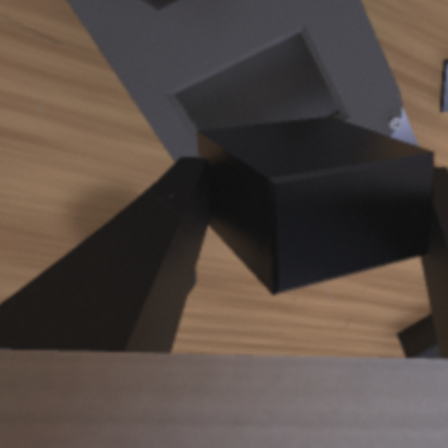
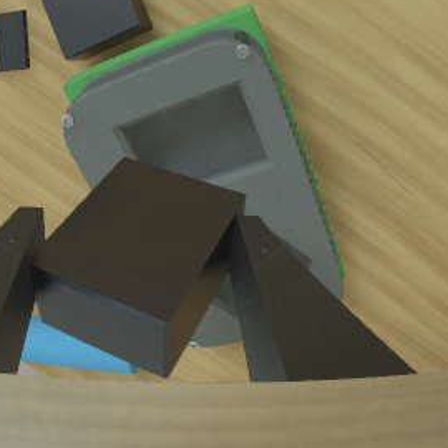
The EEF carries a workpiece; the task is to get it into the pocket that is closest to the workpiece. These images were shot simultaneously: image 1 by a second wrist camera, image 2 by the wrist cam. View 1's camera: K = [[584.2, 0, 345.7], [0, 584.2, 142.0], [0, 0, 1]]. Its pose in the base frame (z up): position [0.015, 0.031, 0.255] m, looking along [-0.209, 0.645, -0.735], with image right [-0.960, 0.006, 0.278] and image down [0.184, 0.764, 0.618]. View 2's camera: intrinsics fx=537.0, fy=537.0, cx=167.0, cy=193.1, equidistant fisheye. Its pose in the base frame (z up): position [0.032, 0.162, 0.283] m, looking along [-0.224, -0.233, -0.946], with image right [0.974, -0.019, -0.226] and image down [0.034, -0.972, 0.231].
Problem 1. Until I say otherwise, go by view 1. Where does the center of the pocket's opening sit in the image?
(260, 106)
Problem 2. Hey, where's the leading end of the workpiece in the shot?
(267, 164)
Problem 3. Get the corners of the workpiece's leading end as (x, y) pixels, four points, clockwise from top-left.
(199, 133), (326, 119), (327, 191), (204, 214)
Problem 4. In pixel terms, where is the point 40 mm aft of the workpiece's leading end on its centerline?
(350, 214)
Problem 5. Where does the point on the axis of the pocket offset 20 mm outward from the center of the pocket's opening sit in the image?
(262, 130)
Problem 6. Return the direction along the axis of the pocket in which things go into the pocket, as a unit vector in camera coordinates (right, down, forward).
[-0.16, -0.39, 0.91]
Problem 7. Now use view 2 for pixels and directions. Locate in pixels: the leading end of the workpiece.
(183, 204)
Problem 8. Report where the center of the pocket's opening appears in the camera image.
(194, 147)
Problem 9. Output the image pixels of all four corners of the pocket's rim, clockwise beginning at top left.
(119, 131), (238, 86), (269, 163), (155, 201)
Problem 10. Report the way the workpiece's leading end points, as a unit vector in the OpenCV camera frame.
[0.45, -0.57, 0.69]
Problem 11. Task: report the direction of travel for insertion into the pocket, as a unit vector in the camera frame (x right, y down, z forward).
[0.11, -0.50, 0.86]
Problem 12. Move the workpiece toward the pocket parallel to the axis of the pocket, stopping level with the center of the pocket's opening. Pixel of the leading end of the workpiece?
(192, 143)
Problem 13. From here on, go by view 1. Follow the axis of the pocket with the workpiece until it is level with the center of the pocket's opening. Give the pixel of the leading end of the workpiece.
(262, 110)
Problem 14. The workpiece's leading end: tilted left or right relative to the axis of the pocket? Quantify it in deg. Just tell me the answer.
Left, 21 degrees
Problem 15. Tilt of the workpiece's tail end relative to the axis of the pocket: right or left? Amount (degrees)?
Right, 21 degrees
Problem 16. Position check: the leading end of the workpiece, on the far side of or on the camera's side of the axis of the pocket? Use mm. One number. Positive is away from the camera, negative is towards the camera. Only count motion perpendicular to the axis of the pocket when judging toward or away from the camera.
1.5
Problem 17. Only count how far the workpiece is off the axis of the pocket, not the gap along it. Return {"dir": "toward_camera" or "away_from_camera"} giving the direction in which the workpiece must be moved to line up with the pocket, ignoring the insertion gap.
{"dir": "toward_camera"}
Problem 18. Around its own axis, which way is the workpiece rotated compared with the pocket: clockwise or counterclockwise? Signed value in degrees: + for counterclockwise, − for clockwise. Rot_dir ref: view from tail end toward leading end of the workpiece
-27
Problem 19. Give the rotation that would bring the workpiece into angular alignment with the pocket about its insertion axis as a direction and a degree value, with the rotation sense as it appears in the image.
anticlockwise 27 deg
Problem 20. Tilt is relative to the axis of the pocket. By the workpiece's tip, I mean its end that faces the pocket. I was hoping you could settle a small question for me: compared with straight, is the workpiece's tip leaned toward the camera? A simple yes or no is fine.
No
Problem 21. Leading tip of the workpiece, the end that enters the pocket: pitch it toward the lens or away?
Toward the lens
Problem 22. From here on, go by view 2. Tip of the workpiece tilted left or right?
Right
